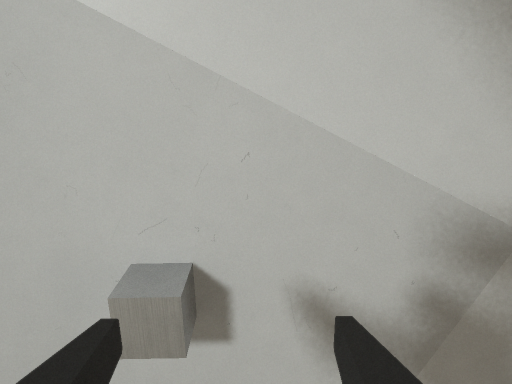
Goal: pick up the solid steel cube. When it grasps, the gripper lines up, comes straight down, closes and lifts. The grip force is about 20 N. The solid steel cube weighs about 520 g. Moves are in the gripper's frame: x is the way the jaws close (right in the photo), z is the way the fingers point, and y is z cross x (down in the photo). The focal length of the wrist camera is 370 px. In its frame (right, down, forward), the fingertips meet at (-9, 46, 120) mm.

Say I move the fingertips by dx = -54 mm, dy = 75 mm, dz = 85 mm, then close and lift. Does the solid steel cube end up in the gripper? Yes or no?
Yes

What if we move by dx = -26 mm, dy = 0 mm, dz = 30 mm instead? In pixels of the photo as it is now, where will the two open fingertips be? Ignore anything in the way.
(82, 286) and (255, 284)
